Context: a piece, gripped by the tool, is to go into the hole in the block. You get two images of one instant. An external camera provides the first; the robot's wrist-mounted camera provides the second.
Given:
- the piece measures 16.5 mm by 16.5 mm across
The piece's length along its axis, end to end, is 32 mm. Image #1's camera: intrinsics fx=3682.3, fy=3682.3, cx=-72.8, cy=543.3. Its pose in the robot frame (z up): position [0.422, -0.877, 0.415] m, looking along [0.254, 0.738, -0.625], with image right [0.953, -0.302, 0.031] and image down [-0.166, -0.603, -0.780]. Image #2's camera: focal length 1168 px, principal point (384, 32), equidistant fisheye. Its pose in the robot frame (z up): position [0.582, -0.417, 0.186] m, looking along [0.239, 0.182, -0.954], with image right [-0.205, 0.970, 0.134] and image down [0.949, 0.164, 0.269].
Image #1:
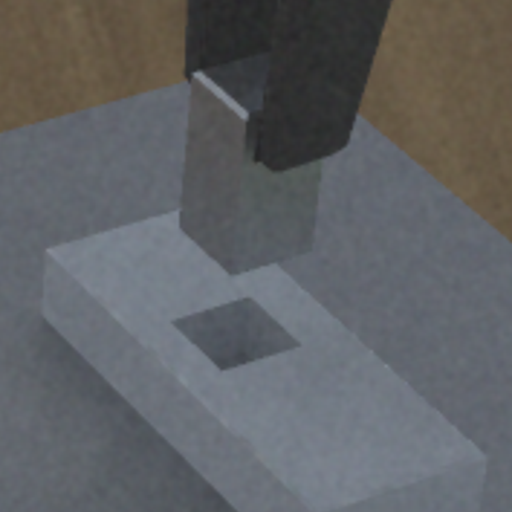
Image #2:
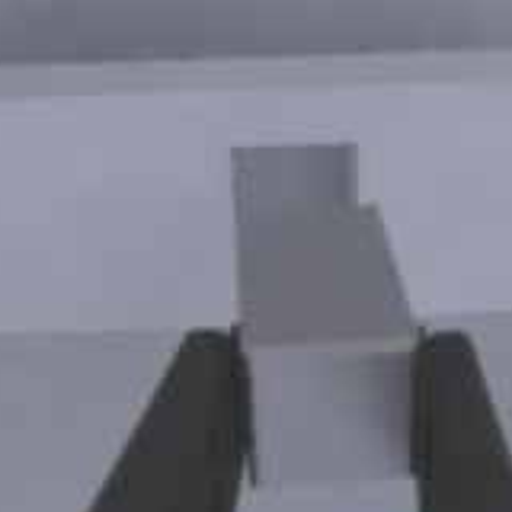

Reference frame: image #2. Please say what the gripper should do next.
It's lined up and straight, so slide it straight in.
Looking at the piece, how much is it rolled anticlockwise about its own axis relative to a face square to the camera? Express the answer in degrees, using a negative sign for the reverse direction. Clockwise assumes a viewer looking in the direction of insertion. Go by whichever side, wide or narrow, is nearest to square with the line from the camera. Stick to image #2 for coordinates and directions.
-7.0
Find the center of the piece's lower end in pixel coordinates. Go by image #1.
(244, 243)
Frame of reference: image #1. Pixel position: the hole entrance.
(236, 333)
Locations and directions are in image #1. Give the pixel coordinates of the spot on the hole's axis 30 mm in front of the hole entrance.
(250, 188)
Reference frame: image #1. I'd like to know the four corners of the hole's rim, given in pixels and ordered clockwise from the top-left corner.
(169, 321), (249, 296), (302, 345), (221, 371)
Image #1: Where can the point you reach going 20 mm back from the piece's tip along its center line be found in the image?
(254, 144)
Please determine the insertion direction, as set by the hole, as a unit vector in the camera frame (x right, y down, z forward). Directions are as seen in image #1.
[-0.03, 0.78, 0.63]
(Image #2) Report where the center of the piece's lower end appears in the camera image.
(306, 266)
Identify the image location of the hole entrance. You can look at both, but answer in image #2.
(296, 203)
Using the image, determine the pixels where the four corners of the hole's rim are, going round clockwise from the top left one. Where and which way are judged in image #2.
(230, 147), (358, 142), (358, 255), (236, 261)
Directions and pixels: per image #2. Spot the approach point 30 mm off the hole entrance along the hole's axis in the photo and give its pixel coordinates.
(313, 313)
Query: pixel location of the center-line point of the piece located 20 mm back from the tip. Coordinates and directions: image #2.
(321, 354)
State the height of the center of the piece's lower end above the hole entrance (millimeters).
18.8
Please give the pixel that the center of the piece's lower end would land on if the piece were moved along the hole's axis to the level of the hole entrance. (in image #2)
(296, 202)
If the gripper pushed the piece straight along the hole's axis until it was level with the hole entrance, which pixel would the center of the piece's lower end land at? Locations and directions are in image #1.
(235, 333)
